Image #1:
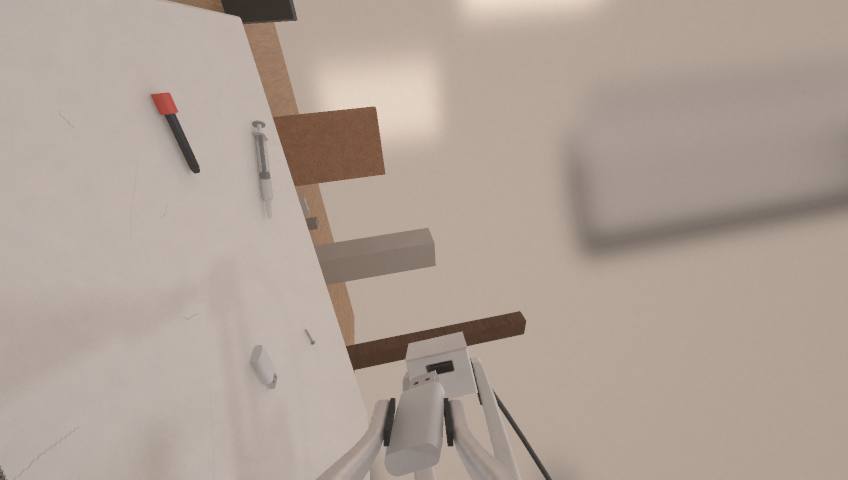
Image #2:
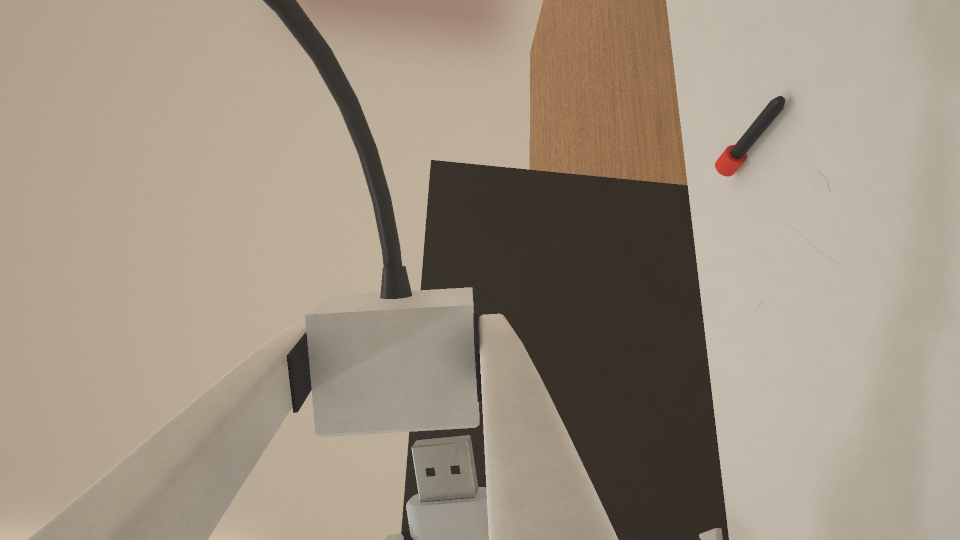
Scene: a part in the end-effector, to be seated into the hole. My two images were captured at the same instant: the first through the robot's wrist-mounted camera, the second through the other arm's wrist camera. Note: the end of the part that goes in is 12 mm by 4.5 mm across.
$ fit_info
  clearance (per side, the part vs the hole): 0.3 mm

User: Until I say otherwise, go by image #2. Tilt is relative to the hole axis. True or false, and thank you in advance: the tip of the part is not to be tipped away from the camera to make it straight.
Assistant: True
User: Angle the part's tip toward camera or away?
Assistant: toward
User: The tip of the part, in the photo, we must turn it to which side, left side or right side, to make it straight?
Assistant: right
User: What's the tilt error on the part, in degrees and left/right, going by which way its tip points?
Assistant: 5° left
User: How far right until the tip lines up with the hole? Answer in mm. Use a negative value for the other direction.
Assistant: -7.1
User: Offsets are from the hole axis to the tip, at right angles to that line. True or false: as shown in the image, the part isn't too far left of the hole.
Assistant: True
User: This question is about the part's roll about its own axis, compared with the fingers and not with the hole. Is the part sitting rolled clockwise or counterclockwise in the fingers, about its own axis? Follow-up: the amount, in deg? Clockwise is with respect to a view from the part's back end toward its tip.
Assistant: Counterclockwise, 22 deg
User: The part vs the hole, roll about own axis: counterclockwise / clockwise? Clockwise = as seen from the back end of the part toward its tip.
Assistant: Counterclockwise
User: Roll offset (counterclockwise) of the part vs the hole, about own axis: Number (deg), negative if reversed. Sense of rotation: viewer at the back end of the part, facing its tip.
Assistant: 9
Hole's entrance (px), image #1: (440, 368)
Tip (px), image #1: (425, 378)
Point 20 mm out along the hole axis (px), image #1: (441, 389)
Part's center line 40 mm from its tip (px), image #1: (413, 446)
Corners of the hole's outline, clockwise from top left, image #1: (425, 365), (451, 360), (454, 370), (428, 376)
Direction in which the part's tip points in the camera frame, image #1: [0.09, -0.10, 0.99]
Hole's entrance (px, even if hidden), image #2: (404, 407)
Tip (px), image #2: (441, 440)
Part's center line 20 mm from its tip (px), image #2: (455, 533)
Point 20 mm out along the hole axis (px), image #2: (411, 499)
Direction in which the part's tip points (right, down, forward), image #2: [-0.15, -0.99, -0.06]
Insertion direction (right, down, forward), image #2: [-0.06, -0.99, -0.12]
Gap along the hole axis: 7.7 mm
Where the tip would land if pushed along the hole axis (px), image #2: (438, 405)
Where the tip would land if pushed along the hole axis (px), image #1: (425, 371)
